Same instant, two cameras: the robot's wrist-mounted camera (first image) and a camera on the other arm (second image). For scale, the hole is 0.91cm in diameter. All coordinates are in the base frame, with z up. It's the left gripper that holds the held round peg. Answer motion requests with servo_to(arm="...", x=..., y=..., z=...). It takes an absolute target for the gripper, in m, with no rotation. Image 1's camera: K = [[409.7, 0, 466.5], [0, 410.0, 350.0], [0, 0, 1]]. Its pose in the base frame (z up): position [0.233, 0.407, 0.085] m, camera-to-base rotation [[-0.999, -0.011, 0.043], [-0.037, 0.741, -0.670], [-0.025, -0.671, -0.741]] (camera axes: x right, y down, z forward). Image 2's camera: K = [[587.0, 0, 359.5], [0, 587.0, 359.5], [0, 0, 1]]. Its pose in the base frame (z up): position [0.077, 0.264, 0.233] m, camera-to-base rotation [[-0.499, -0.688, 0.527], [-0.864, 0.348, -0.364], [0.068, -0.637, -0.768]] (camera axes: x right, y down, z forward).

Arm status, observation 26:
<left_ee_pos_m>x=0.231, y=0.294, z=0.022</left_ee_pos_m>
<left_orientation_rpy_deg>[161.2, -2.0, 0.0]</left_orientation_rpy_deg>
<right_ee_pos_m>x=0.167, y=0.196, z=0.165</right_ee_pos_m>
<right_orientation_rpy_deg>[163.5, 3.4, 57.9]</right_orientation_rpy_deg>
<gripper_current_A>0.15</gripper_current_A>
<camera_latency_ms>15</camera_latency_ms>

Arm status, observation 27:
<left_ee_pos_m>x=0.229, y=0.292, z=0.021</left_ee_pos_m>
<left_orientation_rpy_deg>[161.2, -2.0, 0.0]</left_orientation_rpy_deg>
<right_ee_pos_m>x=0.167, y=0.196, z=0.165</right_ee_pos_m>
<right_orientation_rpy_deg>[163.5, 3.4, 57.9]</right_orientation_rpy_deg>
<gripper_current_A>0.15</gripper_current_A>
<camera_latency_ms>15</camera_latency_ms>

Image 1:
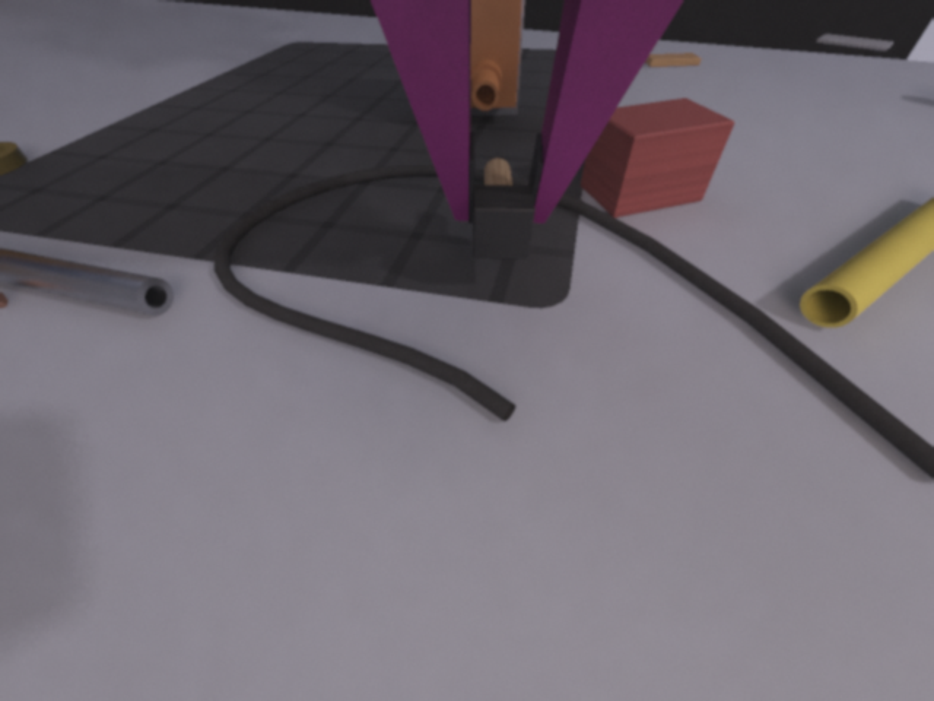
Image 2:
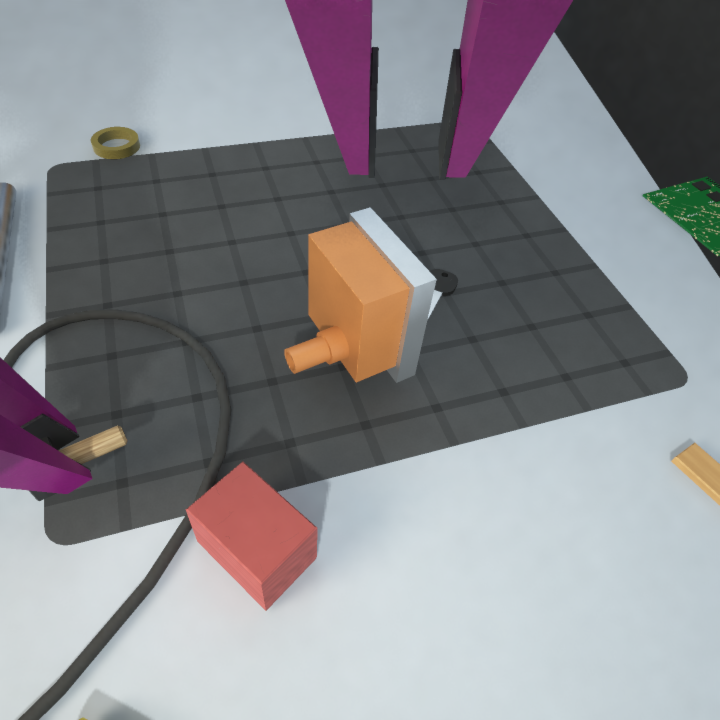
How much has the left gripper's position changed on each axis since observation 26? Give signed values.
x=-0.002, y=-0.002, z=-0.001
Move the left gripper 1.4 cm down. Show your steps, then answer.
Now at x=0.229, y=0.292, z=0.021
Move by x=0.000, y=0.000, z=-0.014
x: 0.229 + 0.000 = 0.229
y: 0.292 + 0.000 = 0.292
z: 0.021 - 0.014 = 0.007
Answer: servo_to(arm="left", x=0.229, y=0.292, z=0.007)
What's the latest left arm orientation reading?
[161.2, -2.0, 0.0]
